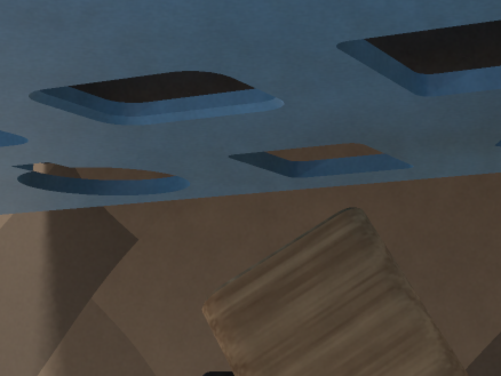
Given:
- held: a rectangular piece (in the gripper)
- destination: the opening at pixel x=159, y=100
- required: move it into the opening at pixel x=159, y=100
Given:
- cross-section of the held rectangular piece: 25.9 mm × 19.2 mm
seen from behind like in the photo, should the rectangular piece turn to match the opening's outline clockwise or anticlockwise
anticlockwise
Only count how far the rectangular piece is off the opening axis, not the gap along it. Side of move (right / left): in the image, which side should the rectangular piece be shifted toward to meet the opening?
Left
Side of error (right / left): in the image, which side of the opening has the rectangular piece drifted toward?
Right
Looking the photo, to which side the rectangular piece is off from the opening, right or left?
Right
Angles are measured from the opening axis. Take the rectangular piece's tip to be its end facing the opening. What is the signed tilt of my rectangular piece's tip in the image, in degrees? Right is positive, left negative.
-28°
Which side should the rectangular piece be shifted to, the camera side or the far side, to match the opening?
The camera side, 25.9 mm.
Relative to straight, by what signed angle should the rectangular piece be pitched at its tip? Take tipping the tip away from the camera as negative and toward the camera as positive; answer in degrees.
+21°
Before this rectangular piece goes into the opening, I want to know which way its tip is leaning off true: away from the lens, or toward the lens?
Away from the lens
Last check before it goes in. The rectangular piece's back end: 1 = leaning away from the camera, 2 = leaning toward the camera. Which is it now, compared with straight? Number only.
2
